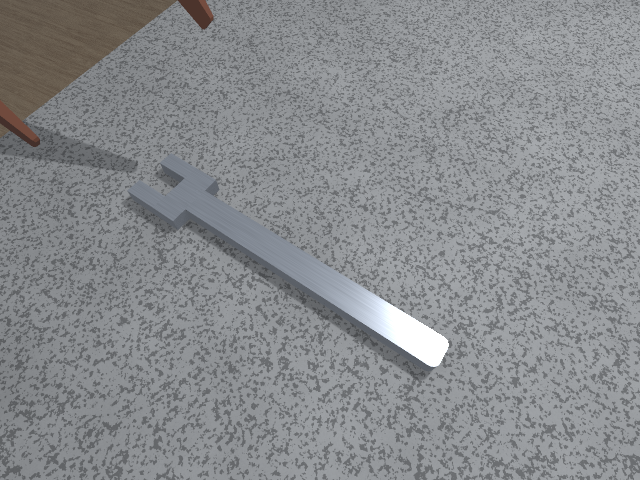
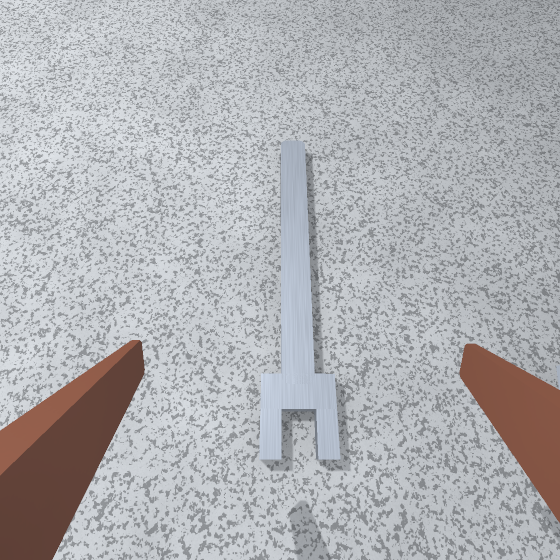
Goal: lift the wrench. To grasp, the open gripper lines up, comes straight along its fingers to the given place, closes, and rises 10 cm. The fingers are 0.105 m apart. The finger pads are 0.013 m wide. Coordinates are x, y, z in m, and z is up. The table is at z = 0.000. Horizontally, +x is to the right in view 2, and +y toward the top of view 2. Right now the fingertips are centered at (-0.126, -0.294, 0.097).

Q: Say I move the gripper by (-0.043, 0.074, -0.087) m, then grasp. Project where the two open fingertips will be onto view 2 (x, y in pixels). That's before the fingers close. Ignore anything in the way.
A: (138, 276) and (304, 278)

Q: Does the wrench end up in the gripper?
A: No.
